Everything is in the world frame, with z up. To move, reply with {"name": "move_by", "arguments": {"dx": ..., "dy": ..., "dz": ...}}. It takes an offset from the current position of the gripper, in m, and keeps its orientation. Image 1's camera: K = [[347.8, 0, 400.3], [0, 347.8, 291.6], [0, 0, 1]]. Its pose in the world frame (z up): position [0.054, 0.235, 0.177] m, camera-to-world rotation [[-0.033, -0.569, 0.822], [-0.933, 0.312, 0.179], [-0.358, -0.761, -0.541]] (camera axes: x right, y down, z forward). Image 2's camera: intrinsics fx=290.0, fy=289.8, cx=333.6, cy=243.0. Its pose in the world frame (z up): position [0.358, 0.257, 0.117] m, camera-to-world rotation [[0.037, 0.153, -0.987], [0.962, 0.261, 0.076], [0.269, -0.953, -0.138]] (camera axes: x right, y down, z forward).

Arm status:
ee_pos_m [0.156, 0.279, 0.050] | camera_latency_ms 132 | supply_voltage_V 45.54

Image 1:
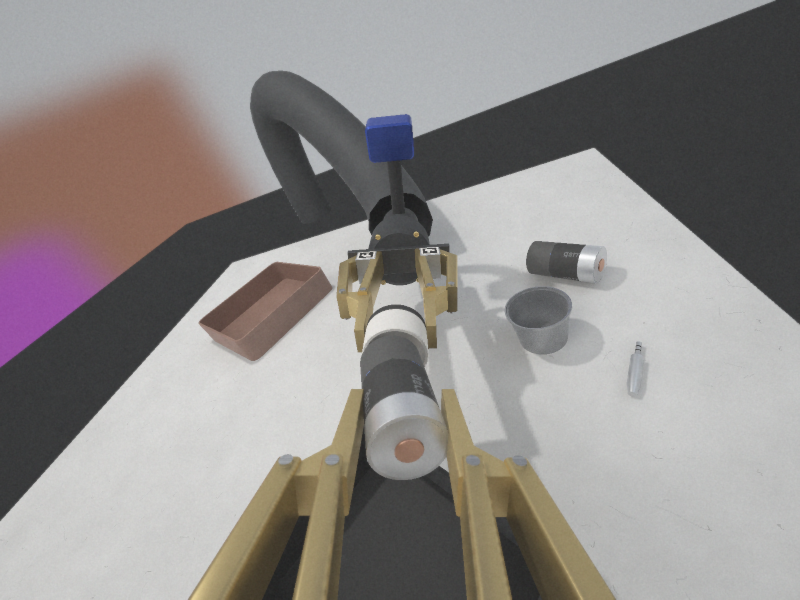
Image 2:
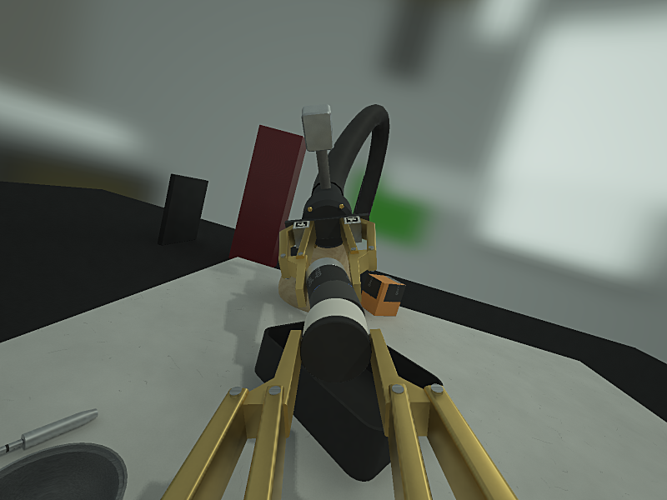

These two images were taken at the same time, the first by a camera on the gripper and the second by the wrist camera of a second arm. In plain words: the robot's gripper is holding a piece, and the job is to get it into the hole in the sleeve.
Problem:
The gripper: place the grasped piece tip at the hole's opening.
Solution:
{"name": "move_by", "arguments": {"dx": 0.005, "dy": -0.002, "dz": -0.002}}

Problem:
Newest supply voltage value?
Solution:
45.54 V
